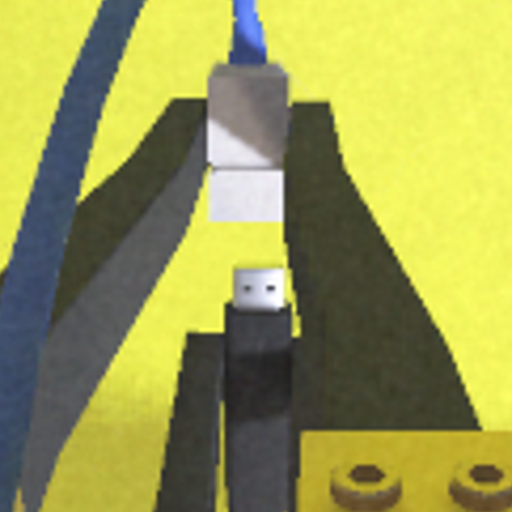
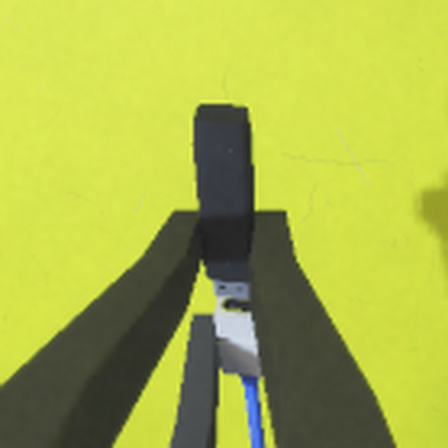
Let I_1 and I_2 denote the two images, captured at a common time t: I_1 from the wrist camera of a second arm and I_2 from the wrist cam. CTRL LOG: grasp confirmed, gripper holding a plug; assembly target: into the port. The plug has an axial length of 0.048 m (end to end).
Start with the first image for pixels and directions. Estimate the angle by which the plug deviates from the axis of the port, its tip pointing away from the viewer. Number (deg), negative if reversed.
-2

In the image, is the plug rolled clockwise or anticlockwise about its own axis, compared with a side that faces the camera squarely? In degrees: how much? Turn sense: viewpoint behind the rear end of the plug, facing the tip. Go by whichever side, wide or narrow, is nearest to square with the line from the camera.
Hard to tell from this view: probably between 32° clockwise and 5° anticlockwise. A closer look or another angle would help.

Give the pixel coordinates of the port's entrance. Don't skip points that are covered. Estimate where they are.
(249, 214)

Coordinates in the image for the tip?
(259, 265)

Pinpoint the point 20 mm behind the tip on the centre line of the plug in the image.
(257, 378)

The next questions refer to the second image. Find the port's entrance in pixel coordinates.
(243, 305)

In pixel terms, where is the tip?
(232, 294)

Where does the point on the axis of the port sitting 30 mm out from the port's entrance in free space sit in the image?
(233, 208)

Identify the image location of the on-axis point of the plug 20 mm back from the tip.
(228, 226)

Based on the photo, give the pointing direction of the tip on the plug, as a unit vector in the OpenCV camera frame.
[-0.02, 0.72, 0.69]

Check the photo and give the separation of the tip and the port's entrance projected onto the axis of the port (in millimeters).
7.3

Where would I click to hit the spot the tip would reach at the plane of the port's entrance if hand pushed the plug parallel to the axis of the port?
(235, 315)

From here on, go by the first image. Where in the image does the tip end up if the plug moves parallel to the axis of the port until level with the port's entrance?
(258, 221)
